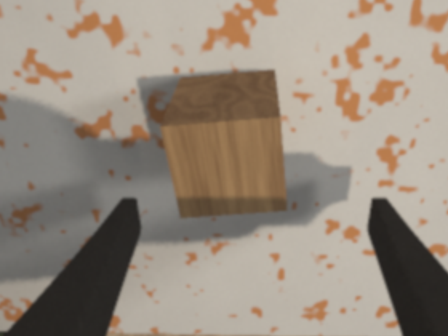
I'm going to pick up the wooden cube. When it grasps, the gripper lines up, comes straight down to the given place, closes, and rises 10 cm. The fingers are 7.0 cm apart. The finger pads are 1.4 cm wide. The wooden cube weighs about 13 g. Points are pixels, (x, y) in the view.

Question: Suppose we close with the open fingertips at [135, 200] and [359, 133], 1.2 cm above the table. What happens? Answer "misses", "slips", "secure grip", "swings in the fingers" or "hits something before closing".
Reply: secure grip
